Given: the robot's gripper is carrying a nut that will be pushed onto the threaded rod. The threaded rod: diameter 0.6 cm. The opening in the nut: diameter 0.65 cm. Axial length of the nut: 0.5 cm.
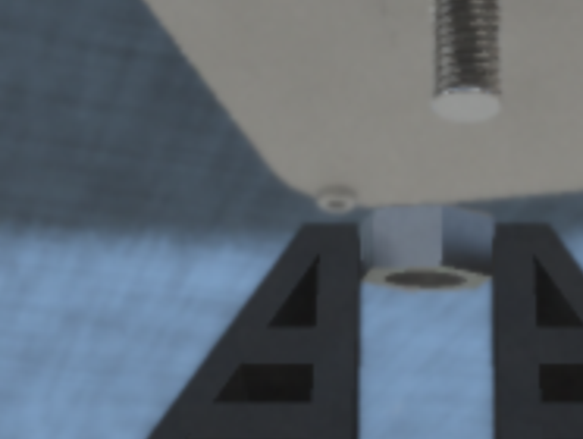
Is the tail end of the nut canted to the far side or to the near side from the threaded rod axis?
far side
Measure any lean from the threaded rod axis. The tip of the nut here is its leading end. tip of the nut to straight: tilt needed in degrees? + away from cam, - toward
+10°
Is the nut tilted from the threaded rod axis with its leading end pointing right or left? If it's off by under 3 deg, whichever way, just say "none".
none
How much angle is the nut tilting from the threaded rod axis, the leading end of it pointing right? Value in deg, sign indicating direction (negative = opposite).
1
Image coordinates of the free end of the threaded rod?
(467, 107)
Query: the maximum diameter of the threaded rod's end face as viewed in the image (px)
70
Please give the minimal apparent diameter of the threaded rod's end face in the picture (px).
32
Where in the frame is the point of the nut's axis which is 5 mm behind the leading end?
(425, 278)
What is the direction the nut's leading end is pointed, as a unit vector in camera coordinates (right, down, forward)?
[0.03, -0.98, 0.21]
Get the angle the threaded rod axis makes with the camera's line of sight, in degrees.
63
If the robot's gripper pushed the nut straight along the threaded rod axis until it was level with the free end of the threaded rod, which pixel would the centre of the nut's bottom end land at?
(427, 110)
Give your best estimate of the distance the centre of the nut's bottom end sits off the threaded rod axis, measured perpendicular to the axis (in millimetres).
3.2
